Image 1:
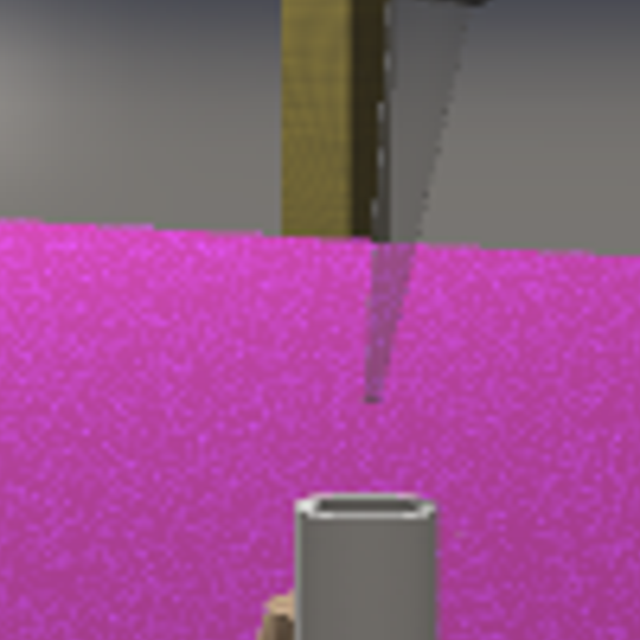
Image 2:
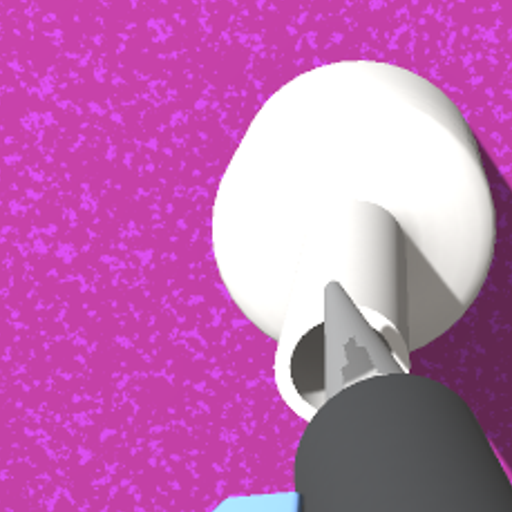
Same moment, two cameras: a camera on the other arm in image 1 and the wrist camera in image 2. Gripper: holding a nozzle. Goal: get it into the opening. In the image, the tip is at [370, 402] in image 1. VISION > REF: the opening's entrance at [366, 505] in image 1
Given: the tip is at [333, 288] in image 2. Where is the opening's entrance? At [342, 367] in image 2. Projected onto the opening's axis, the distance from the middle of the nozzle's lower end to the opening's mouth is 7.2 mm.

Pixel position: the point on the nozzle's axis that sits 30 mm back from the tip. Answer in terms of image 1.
[423, 49]

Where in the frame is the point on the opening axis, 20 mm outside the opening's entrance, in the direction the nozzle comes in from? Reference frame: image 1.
[368, 263]

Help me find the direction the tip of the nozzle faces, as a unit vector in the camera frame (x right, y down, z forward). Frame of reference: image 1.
[-0.14, 0.97, 0.17]

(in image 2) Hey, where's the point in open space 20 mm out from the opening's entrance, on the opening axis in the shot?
[331, 473]

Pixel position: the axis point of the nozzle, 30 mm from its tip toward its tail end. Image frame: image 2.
[379, 429]

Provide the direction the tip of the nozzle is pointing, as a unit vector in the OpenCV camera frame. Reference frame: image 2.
[-0.26, -0.17, 0.95]

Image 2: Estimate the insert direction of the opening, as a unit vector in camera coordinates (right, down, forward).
[-0.13, -0.22, 0.97]

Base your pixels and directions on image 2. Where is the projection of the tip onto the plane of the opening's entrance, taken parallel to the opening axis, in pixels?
[336, 261]

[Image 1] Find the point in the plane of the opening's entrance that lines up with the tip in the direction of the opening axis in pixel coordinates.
[370, 484]

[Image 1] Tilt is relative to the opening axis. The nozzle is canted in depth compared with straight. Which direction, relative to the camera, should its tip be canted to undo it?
Away from the camera

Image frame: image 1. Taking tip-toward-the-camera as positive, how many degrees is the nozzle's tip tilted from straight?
3 degrees

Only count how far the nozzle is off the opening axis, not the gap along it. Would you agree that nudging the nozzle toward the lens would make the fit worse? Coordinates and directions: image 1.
No

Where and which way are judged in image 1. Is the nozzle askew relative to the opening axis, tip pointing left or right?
left

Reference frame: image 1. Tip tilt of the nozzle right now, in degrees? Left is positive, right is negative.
+8°

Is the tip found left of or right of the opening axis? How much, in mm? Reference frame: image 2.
left, 1.6 mm

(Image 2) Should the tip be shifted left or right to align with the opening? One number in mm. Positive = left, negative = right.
-1.6

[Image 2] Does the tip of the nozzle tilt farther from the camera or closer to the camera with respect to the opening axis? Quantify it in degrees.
farther, 4 degrees
